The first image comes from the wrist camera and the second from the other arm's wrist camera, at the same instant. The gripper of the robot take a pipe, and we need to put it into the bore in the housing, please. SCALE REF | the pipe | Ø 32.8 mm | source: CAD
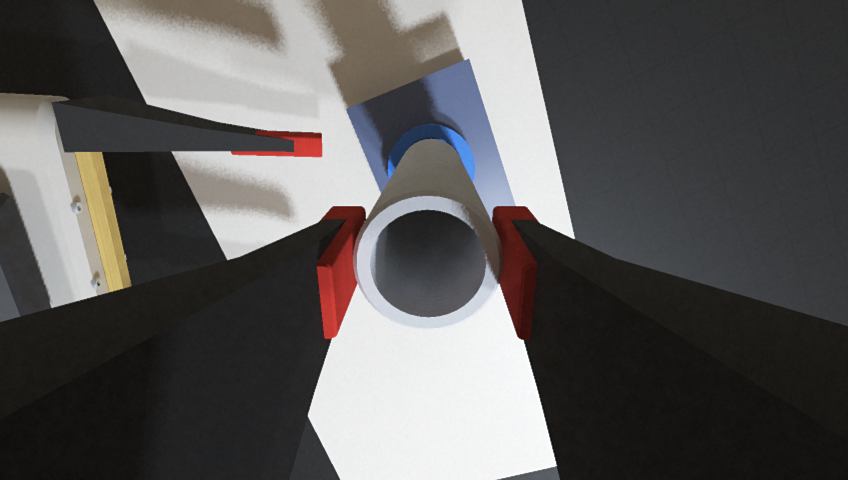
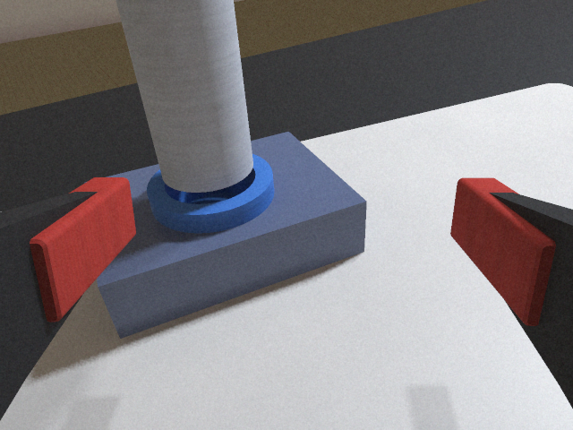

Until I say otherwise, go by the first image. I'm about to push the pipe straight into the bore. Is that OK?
Yes. It's lined up and straight, so push it straight in.
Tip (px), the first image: (431, 171)
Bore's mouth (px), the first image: (431, 170)
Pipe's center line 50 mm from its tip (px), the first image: (430, 191)
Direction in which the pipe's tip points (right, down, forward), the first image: [0.02, -0.32, 0.95]
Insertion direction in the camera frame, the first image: [0.02, -0.32, 0.95]
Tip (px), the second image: (208, 168)
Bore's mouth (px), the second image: (210, 178)
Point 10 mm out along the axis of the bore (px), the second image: (205, 154)
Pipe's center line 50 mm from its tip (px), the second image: (179, 19)
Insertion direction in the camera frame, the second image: [0.07, 0.81, 0.58]
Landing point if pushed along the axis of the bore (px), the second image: (210, 178)
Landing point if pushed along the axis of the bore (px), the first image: (431, 170)
